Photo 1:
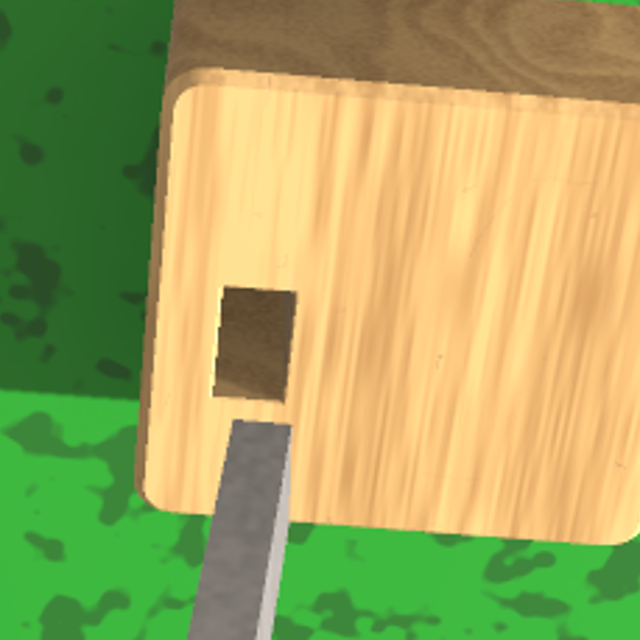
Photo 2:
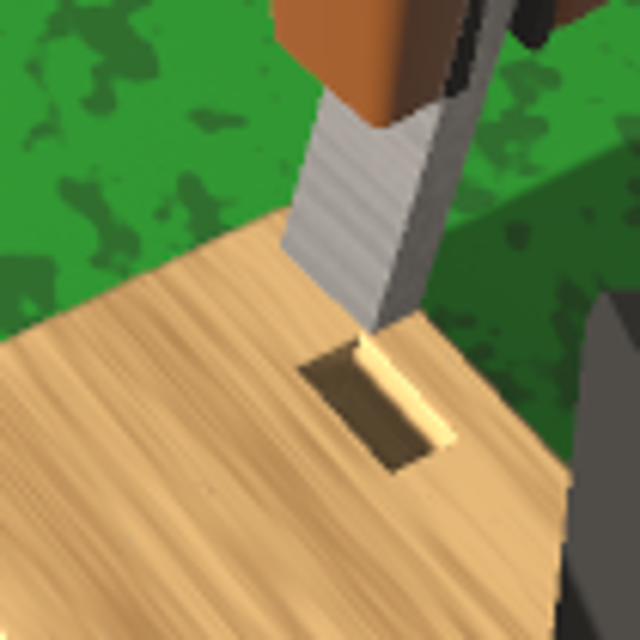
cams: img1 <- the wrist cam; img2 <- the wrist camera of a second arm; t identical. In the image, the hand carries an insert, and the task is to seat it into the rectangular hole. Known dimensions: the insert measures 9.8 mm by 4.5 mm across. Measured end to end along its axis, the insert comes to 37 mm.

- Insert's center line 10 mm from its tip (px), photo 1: (244, 563)
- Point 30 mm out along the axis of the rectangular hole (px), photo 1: (244, 622)
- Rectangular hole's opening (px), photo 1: (253, 346)
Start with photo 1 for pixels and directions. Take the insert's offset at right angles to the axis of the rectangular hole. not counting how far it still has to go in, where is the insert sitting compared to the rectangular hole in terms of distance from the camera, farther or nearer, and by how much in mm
farther, 4.0 mm
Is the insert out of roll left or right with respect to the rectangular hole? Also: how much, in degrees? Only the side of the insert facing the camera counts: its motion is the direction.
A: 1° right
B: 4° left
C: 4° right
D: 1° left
B
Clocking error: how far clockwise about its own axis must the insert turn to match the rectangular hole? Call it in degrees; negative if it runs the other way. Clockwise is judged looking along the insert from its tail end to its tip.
+4
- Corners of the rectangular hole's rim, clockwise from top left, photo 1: (222, 287), (295, 293), (282, 403), (211, 397)
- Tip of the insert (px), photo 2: (348, 279)
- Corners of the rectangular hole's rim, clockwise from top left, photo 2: (296, 366), (361, 334), (456, 438), (391, 472)
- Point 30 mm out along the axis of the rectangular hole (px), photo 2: (433, 125)
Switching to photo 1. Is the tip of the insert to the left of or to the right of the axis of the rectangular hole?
Right
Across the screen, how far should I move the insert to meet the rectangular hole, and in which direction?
0.9 mm to the left
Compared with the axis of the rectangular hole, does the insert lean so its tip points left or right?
Right
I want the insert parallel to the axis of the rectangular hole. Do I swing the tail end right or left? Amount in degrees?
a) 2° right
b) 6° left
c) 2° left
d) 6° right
d
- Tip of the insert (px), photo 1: (261, 471)
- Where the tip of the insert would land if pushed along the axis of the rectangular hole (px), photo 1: (263, 385)
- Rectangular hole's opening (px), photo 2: (375, 402)
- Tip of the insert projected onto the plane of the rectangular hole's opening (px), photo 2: (330, 372)
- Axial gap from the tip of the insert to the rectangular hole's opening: 10.5 mm
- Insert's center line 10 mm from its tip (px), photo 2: (377, 181)
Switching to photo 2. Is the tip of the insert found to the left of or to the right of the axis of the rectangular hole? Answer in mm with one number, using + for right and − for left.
-3.6
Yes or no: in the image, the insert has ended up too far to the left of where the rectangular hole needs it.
Yes
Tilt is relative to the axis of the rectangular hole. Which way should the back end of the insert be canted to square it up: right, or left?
It should be canted left.
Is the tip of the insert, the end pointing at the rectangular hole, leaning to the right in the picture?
No
